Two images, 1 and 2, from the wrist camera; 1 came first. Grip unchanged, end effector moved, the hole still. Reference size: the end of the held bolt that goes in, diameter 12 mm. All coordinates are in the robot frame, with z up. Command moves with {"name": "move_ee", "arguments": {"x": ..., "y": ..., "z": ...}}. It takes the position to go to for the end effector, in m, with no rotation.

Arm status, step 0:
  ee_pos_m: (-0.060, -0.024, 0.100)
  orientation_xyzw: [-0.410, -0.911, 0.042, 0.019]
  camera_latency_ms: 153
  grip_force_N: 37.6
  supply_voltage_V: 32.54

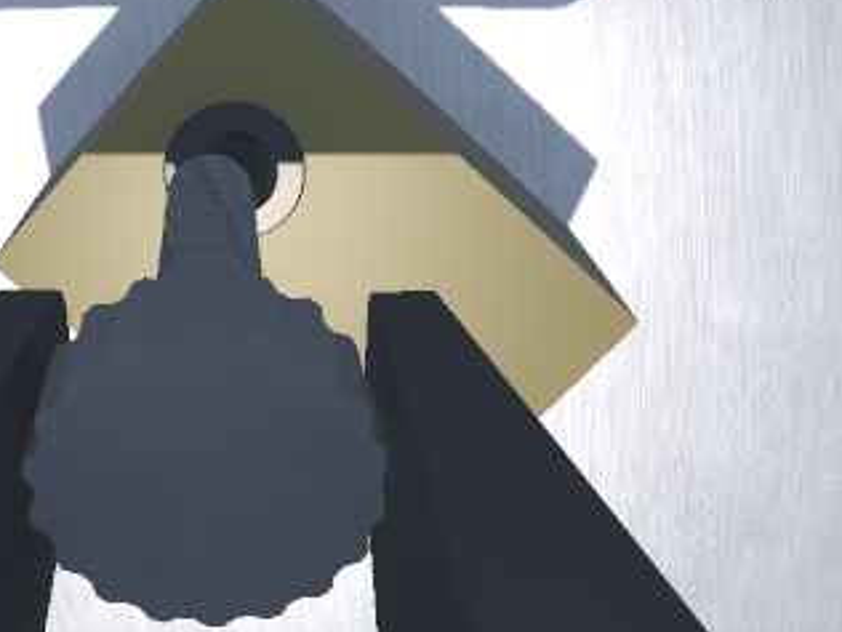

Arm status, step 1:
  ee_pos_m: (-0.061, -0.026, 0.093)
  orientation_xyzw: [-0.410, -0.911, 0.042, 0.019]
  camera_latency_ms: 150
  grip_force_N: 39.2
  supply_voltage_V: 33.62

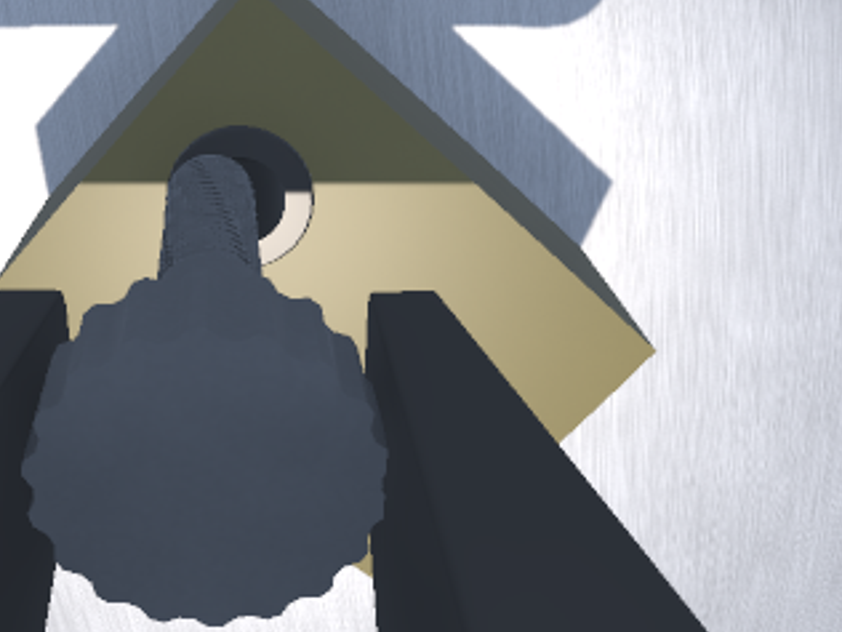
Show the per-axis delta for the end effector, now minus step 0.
(-0.001, -0.002, -0.007)
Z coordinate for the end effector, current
0.093
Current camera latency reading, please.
150 ms
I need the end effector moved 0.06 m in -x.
{"name": "move_ee", "arguments": {"x": -0.121, "y": -0.026, "z": 0.093}}
